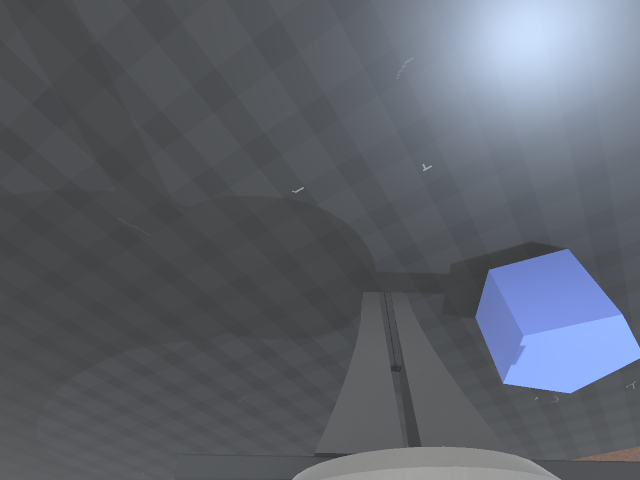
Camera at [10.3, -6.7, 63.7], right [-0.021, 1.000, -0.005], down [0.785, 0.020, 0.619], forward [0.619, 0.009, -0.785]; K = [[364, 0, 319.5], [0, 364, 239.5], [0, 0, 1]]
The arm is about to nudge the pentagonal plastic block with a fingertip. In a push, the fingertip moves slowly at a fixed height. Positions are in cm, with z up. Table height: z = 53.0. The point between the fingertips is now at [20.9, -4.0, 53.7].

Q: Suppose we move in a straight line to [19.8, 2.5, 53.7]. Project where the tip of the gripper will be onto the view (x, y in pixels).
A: [556, 278]

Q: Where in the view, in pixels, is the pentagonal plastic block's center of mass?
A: [548, 322]

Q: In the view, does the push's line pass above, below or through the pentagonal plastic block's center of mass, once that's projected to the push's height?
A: Above it

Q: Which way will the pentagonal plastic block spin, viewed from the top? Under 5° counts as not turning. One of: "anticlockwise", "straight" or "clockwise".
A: clockwise
